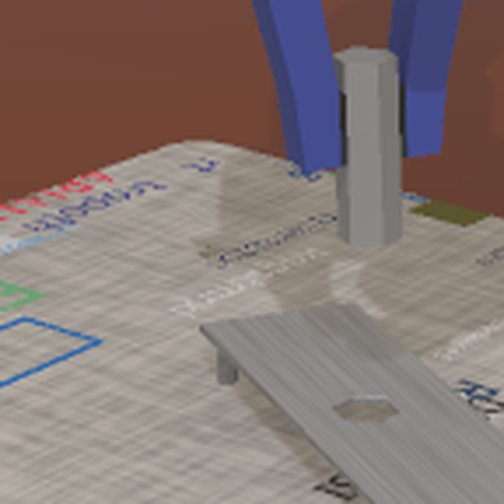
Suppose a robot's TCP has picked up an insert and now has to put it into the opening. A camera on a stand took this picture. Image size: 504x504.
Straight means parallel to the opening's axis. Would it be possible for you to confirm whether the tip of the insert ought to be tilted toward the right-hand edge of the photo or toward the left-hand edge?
It ought to be tilted toward the left-hand edge.

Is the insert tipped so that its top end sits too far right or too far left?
left
